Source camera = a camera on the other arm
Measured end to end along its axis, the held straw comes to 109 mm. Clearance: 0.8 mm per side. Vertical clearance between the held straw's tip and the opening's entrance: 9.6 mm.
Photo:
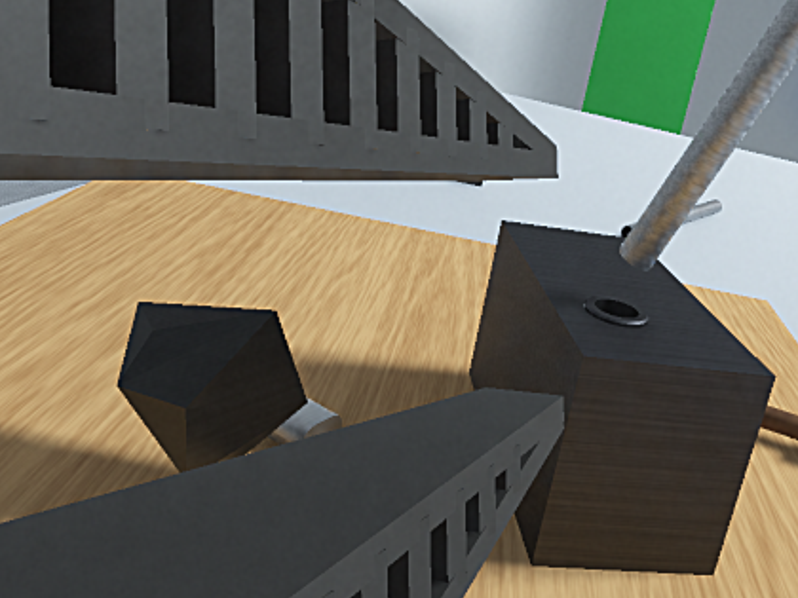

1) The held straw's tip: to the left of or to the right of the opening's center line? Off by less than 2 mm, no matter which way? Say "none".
none
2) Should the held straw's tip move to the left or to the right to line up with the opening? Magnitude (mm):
1.1 mm left
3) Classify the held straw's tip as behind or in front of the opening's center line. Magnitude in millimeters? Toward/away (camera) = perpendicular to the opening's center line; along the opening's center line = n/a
6.0 mm behind
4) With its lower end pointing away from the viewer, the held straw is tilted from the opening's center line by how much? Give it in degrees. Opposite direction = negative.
+9.7
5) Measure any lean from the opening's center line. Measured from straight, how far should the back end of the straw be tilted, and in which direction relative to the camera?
9.7°, away from the camera
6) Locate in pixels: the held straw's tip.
(635, 257)
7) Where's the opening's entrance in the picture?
(616, 308)
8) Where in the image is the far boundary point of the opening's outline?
(618, 301)
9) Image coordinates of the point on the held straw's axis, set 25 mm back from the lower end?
(701, 161)
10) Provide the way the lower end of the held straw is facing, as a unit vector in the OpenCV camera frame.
[-0.44, 0.78, 0.45]
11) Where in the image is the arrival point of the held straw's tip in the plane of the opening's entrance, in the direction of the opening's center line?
(624, 300)
